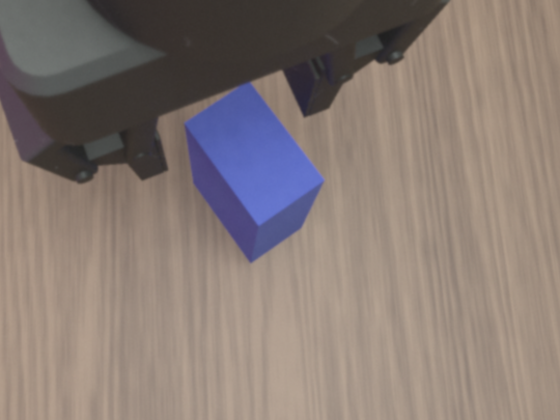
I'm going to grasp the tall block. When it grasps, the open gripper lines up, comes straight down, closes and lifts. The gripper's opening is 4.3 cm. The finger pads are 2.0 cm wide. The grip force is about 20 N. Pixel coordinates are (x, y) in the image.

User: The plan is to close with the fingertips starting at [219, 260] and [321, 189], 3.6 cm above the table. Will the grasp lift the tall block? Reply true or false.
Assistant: true
